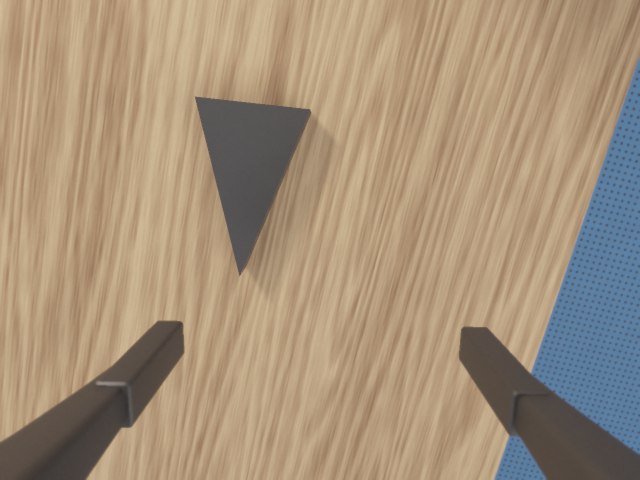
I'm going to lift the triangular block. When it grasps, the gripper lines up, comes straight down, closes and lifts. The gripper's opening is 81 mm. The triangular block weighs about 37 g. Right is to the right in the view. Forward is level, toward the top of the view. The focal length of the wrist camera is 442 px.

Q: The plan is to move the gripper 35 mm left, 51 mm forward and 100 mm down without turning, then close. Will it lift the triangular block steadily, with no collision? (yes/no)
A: yes

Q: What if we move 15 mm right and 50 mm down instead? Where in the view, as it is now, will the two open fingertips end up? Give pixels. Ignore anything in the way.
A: [260, 288] and [461, 292]

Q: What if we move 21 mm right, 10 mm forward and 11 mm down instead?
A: [259, 292] and [518, 297]
